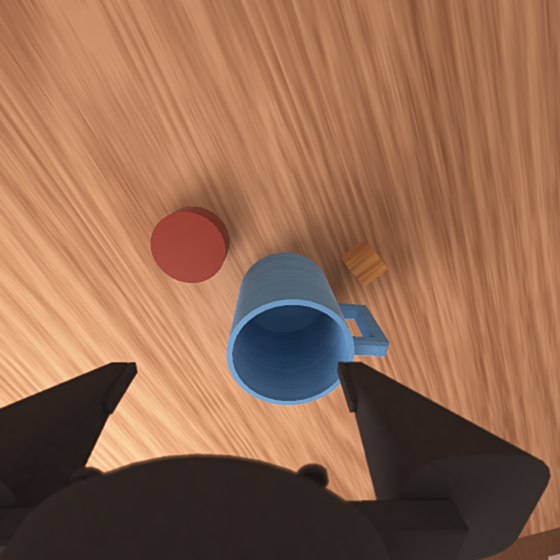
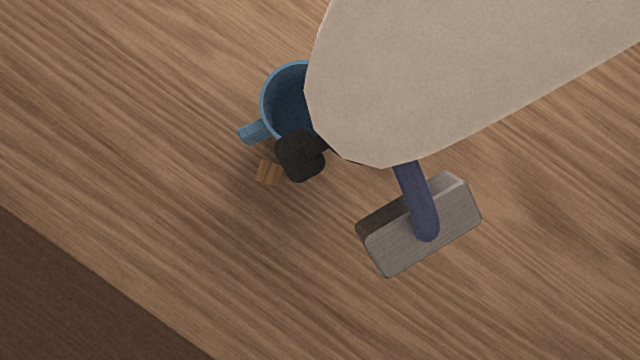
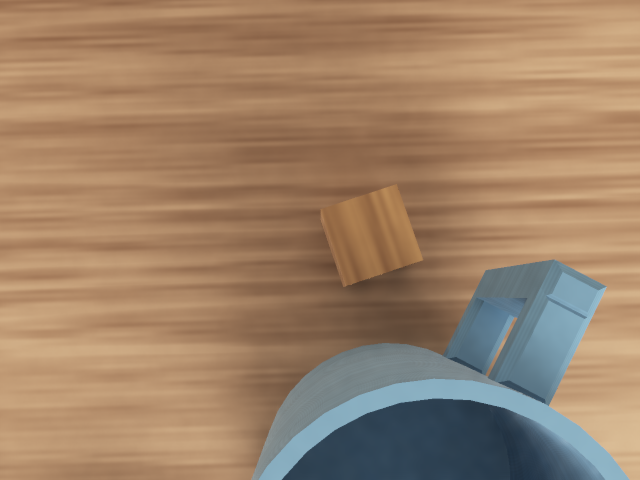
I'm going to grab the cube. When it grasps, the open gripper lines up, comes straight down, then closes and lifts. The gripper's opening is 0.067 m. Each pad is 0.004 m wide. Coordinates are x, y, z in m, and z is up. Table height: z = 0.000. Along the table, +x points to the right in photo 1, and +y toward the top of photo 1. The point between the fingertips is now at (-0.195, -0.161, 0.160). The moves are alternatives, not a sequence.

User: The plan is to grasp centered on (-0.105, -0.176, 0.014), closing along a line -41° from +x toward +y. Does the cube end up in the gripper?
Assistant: Yes.

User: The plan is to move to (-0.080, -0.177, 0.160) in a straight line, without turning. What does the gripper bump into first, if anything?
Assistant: Nothing
